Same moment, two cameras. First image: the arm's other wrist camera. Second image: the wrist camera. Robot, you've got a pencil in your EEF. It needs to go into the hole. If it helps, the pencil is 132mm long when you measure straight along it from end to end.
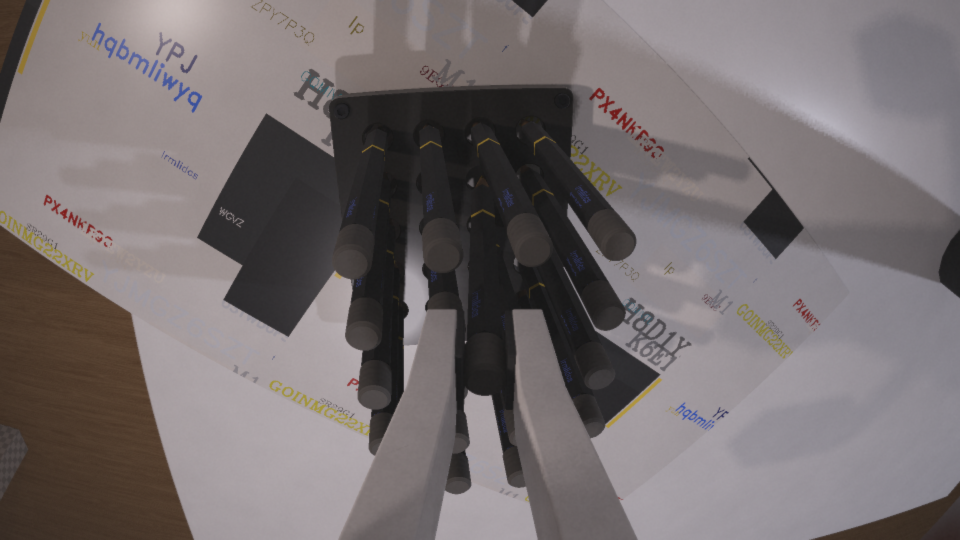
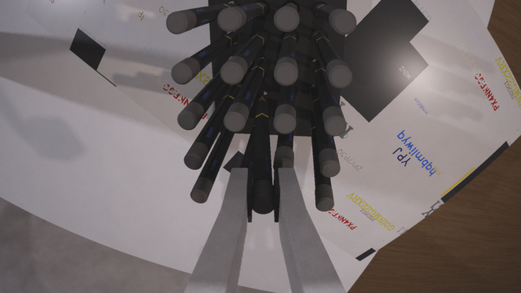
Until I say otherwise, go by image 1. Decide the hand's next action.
Tilt the pencil's rear end 6.3 deg right and 2.1 deg away from the camera, pivoting on its leading end. Shift the pencil 3 mm away from the camera. Then push it straight in.
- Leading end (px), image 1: (482, 176)
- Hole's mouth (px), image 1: (480, 179)
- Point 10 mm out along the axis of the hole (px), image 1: (483, 187)
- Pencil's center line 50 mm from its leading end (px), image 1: (482, 224)
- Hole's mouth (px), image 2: (262, 90)
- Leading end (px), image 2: (261, 95)
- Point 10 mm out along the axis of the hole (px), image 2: (260, 94)
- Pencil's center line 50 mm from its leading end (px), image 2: (262, 121)
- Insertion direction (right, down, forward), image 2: [0.12, -0.49, 0.86]
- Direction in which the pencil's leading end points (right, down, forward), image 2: [0.00, -0.50, 0.87]
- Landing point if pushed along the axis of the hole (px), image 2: (262, 93)
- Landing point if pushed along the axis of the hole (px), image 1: (480, 173)
